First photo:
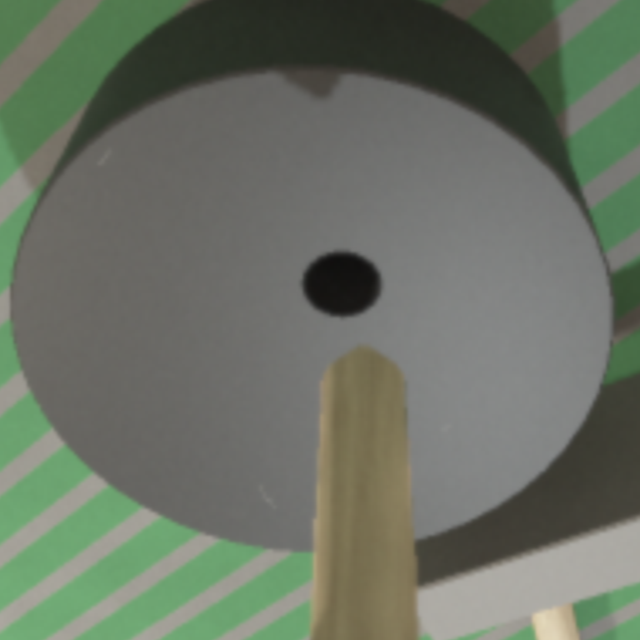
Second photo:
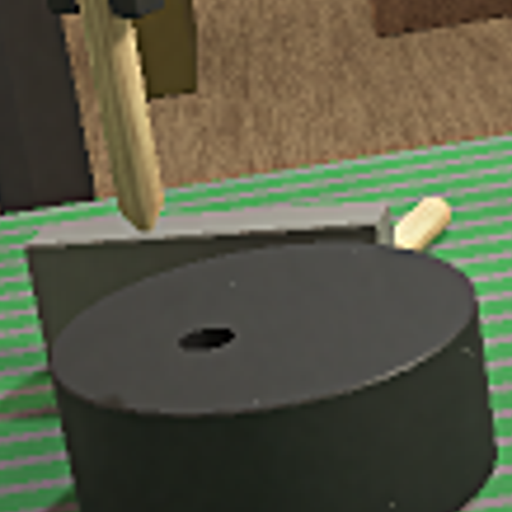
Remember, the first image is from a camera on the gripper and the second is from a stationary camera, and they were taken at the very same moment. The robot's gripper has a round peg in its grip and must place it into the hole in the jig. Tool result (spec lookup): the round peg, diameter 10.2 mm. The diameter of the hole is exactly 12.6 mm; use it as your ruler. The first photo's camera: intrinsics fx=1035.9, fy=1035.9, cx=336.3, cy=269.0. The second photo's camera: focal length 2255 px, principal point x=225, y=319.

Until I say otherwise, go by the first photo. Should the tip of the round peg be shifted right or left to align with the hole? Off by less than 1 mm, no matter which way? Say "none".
Left

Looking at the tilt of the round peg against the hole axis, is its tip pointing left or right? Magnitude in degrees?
0°

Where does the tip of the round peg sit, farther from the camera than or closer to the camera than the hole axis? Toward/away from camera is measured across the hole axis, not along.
Closer

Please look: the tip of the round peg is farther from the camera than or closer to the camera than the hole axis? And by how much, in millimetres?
8.9 mm closer
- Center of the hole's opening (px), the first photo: x=342, y=285
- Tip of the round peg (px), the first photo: x=363, y=354
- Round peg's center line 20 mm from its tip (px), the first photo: x=364, y=464
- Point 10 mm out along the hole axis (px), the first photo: x=341, y=322
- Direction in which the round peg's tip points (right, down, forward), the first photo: [0.02, -0.55, 0.84]
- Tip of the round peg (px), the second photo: x=146, y=231
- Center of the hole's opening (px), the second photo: x=206, y=339
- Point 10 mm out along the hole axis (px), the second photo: x=199, y=297
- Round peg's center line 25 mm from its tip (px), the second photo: x=125, y=121
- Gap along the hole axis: 28.9 mm
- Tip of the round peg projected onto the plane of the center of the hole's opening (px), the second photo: x=169, y=352
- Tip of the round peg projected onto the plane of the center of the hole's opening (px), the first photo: x=363, y=236

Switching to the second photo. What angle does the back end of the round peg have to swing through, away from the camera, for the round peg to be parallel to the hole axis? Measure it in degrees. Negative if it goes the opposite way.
0
